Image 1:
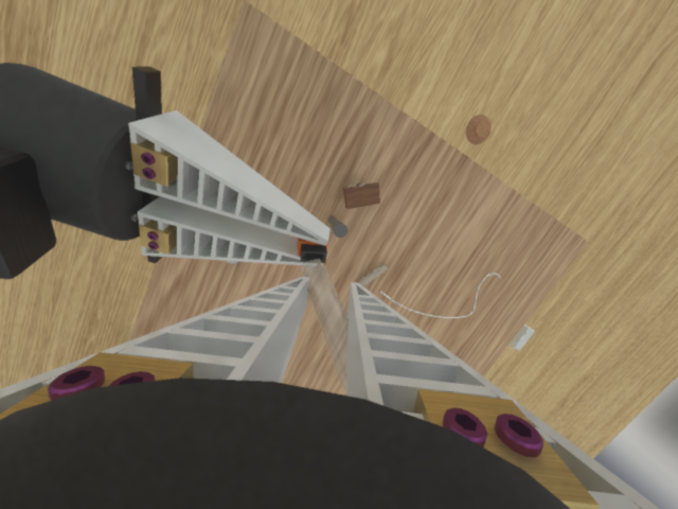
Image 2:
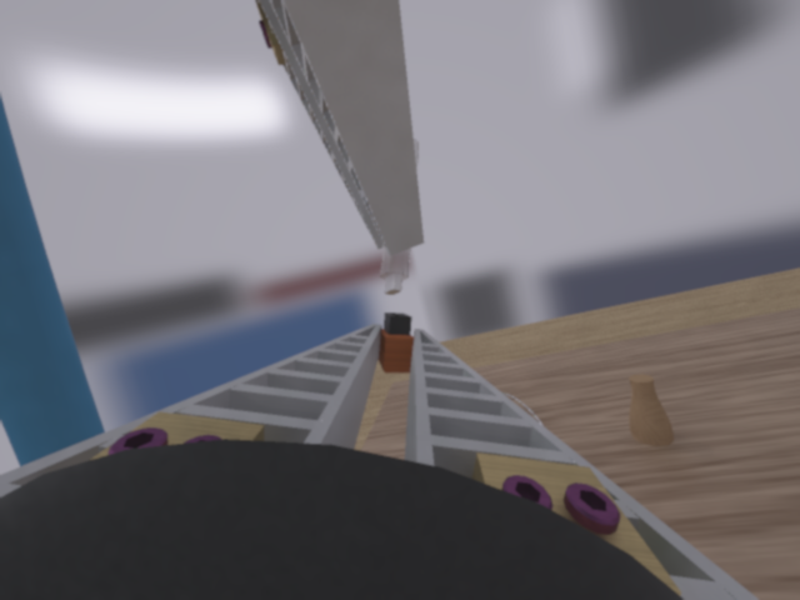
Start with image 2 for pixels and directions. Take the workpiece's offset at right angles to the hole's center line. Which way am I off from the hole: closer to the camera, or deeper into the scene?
Closer to the camera.
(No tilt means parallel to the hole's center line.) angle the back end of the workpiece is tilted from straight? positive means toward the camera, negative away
-13°
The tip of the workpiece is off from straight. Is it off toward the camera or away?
toward
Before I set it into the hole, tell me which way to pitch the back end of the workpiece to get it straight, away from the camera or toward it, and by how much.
Toward the camera by 13°
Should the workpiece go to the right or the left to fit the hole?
It should go to the right.
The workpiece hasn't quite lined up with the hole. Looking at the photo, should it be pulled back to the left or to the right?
It should be pulled back to the right.
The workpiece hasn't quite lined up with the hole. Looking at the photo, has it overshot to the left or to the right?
It has overshot to the left.
